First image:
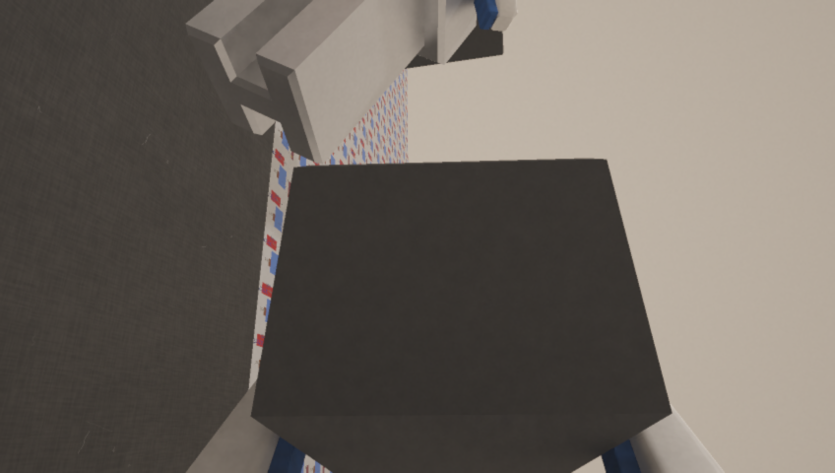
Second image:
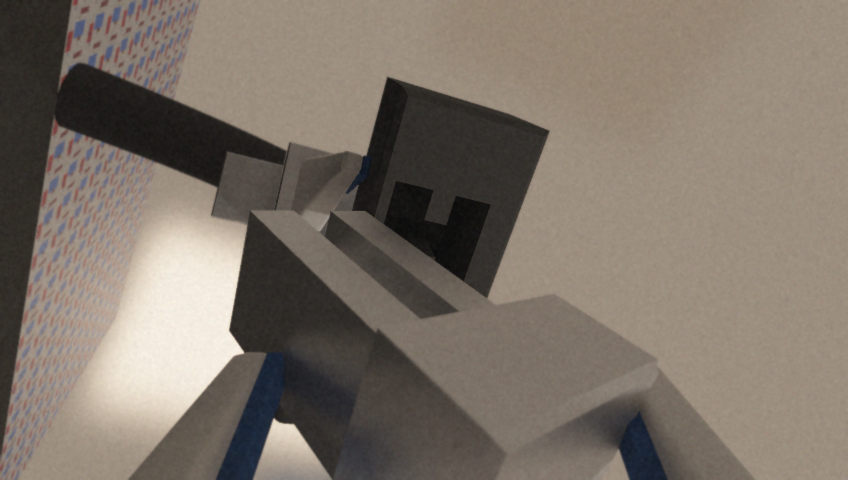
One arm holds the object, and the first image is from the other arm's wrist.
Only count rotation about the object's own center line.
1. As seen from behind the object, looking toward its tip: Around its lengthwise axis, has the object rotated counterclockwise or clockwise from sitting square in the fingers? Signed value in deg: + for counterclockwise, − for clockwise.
-22
